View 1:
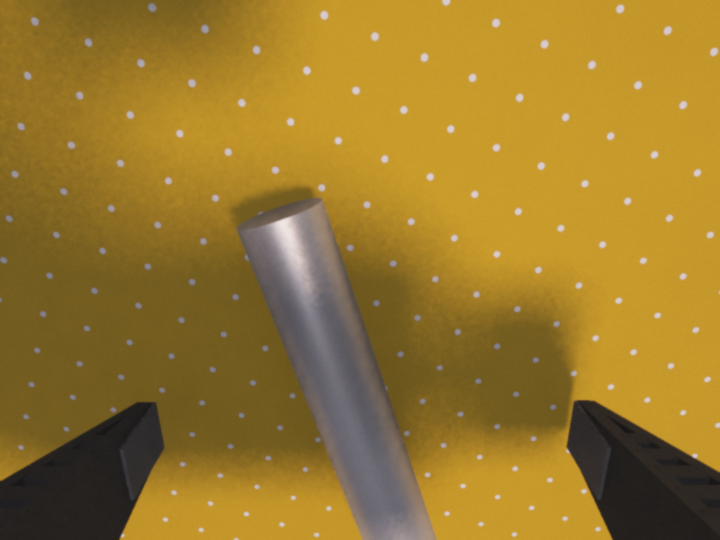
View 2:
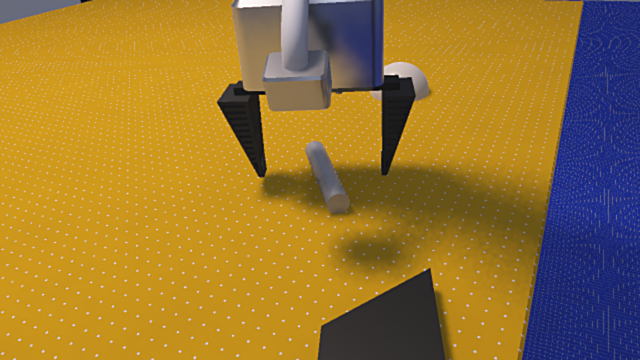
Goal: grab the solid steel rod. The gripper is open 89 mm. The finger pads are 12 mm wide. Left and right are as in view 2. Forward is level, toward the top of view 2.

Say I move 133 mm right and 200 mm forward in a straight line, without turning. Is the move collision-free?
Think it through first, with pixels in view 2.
Path of the gripper's tip: (322, 172) to (441, 75)
Height above the table: 6 mm to 6 mm
After 180 mm, a finger hits the dome at (375, 93).
Answer: No.
